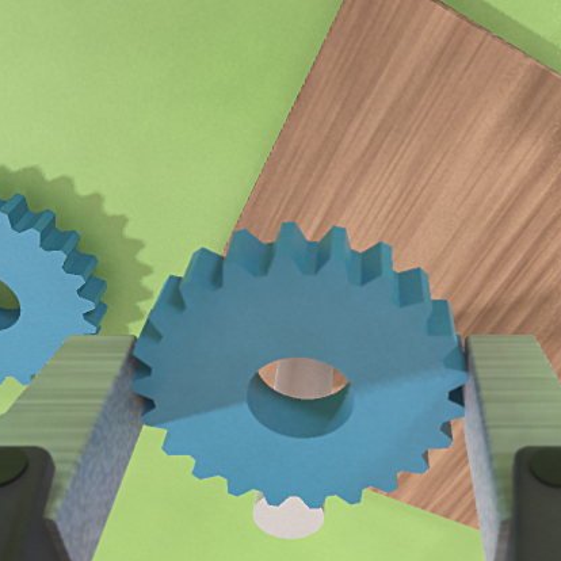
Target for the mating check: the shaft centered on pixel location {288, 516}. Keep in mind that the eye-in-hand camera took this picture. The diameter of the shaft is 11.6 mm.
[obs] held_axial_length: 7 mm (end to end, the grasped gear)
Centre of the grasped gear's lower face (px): (305, 361)
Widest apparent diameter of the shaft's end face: 71 px
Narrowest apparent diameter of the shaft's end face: 46 px
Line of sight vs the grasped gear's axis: 39 degrees
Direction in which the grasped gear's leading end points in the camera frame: [0.00, -0.59, 0.81]
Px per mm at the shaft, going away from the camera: 4.0
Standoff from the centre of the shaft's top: 3 mm
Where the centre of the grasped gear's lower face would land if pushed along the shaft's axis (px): (307, 346)
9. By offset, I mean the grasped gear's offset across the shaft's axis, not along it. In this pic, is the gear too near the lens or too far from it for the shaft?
Too near
